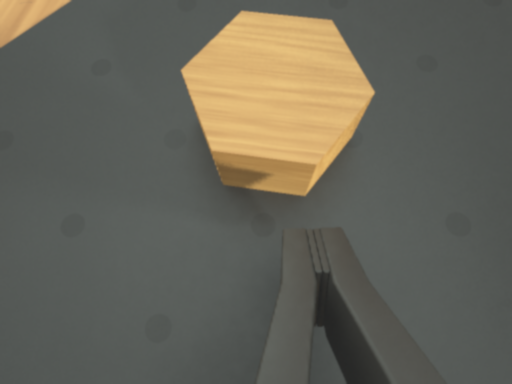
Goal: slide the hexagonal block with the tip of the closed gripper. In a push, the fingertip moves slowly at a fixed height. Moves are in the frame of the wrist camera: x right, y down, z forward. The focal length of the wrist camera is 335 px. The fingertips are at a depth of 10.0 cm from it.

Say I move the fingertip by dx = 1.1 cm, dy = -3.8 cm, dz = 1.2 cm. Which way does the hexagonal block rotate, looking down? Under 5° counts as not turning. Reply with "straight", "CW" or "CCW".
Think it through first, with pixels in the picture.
The push goes from (310, 256) to (338, 137).
In the picture, it goes mostly up.
The center of mass is at (274, 106). Projected to the push's height, it's at (275, 96).
The push's line passes right of the center of mass.
Pushing up, right of the center of mass, turns it counterclockwise.
Answer: CCW
